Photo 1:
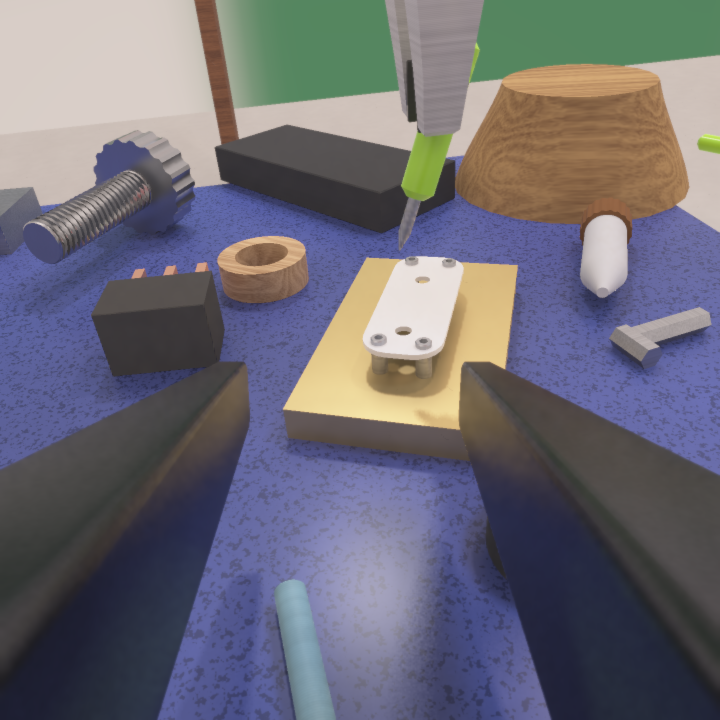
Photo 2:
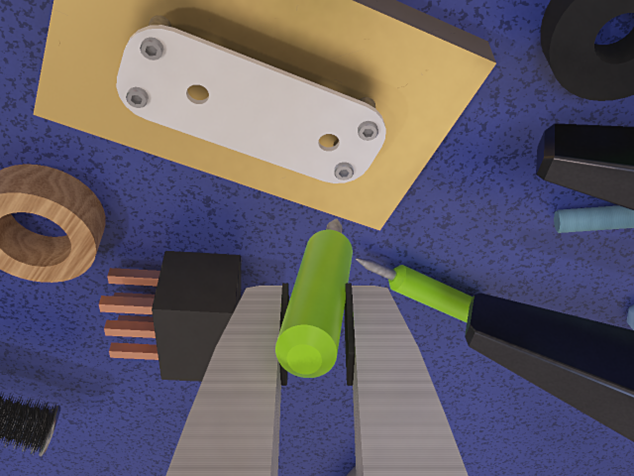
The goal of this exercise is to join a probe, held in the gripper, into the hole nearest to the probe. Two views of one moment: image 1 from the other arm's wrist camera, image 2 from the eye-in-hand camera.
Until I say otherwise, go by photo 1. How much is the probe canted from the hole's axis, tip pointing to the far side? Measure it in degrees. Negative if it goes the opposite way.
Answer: -11
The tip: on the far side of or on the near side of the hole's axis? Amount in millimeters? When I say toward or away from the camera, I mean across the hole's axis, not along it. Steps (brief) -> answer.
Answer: Photo 1: tip at (399, 250), hole at (403, 330)
Photo 2: tip at (336, 219), hole at (328, 142)
Let g be the gap along the axis, d the offset away from photo 1's camera, and s the offset to the right in photo 1
s ≈ -0.5 mm
In photo 1 it looks 22.3 mm out along the axis: 0.85 g + 0.53 d = 22.3
In photo 2 it looks 1.3 mm across the axis (right is positive): -0.97 d + 0.23 s = 1.3
Solving: g = 27.1 mm, d = -1.5 mm
Final answer: 1.5 mm to the near side
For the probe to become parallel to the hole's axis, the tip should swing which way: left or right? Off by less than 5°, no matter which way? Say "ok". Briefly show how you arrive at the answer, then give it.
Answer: Tip at (399, 250)
20 mm back along its center line: (421, 178)
If it were straight, that would be at (396, 179)
The difference has a component of 24.6 px right
At about 3.84 px/mm, that's 24.6 / 3.84 = 6.4 mm
Its rear end leans asin(6.4 / 20) = 19° that way, so its tip points left
Final answer: right
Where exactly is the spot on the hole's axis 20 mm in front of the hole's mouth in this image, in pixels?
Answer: (401, 271)
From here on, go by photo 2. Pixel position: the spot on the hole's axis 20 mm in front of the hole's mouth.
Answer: (330, 195)
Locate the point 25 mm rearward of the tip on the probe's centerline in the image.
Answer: (325, 269)
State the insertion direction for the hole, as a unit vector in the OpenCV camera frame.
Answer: [0.00, -0.69, 0.72]
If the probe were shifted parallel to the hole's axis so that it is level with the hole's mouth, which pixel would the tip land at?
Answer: (334, 145)
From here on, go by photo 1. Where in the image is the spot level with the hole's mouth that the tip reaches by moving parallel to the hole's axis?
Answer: (402, 333)
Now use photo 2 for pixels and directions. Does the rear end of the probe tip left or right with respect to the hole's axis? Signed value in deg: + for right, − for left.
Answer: -6
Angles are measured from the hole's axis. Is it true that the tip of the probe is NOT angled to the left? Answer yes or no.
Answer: yes
